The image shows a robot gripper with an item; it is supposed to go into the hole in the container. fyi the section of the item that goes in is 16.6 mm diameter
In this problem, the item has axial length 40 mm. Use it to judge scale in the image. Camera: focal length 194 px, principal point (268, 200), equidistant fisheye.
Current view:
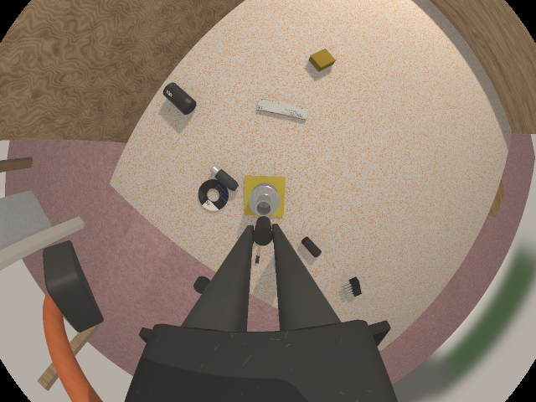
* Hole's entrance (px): (263, 208)
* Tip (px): (263, 222)
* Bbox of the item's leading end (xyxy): [256, 216, 270, 229]
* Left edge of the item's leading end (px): (256, 222)
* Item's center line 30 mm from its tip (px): (262, 232)
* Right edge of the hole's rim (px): (270, 208)
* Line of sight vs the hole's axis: 13.7°
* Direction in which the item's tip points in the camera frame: [0.00, -0.20, 0.98]

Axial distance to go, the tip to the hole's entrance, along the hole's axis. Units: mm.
Unclear when looking along the axis: probably 20 to 45 mm. A look from the side would help.
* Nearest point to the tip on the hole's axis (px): (263, 215)
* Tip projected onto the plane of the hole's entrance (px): (263, 214)

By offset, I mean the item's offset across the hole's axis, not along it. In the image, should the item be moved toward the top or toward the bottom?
Top

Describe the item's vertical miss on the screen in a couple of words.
Too far down

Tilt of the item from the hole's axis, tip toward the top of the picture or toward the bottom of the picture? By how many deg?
0.0°
